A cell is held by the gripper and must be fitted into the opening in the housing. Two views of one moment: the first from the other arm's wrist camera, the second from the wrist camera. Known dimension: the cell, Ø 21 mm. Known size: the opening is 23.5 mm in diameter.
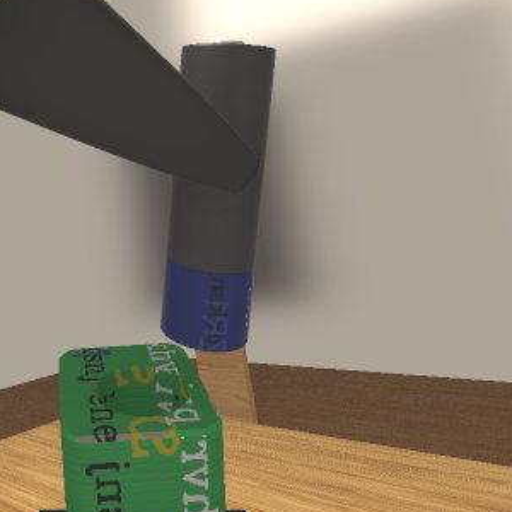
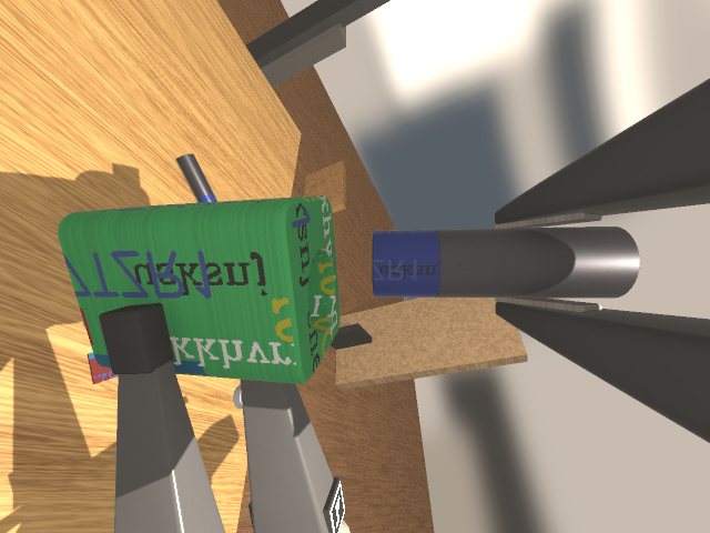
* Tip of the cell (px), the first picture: [203, 333]
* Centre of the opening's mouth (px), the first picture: [141, 389]
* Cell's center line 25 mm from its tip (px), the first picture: [211, 235]
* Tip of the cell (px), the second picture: [373, 263]
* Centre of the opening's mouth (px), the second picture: [323, 290]
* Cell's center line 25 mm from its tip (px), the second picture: [454, 263]
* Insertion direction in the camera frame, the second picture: [-0.98, 0.01, 0.22]
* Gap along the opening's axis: 11.6 mm
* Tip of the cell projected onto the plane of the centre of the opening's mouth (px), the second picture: [337, 264]
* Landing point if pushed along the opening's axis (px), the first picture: [204, 378]
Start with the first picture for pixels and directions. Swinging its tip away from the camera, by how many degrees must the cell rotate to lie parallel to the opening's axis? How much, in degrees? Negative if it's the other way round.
0
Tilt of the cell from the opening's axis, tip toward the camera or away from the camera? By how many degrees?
0 deg
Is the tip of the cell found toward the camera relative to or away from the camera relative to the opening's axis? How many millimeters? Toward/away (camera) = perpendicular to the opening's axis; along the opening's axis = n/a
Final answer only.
6.3 mm away
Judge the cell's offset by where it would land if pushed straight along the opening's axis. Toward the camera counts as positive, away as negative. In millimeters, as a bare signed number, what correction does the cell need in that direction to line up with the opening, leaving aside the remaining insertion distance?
6.3
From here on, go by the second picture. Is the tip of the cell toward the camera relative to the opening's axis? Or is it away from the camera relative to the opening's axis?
Away
